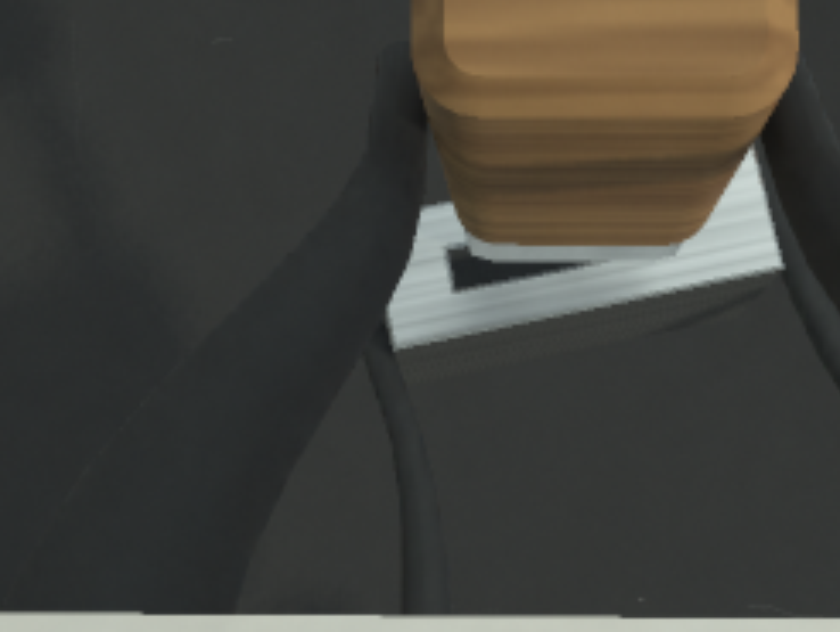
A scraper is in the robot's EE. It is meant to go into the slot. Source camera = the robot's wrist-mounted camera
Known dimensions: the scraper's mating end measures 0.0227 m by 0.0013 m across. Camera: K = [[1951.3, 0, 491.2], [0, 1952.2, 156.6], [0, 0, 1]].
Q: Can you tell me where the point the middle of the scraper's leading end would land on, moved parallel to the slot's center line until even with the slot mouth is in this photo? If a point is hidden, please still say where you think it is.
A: (569, 265)

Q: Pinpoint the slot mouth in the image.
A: (559, 247)

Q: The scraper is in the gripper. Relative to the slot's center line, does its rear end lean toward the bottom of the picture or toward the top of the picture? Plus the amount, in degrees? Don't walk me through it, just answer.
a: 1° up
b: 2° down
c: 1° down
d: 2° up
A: b

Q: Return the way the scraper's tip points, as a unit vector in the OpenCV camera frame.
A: [0.02, 0.17, 0.98]

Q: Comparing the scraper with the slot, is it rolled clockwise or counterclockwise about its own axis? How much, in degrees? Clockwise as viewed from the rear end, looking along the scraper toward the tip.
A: Clockwise, 12°

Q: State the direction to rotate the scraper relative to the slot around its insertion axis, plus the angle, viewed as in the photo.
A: counterclockwise, 12°

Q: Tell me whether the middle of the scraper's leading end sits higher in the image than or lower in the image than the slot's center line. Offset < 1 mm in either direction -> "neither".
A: Lower

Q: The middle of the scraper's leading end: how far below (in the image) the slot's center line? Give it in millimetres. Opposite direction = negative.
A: 2.2

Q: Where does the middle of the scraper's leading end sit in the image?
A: (572, 258)

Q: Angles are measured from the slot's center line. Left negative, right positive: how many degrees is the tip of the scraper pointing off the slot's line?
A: 2°

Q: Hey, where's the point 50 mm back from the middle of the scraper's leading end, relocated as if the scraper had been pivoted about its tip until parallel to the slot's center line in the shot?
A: (599, 166)

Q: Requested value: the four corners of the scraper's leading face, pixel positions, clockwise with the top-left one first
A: (493, 254), (650, 255), (650, 261), (493, 260)

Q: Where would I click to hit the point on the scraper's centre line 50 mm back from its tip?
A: (581, 189)
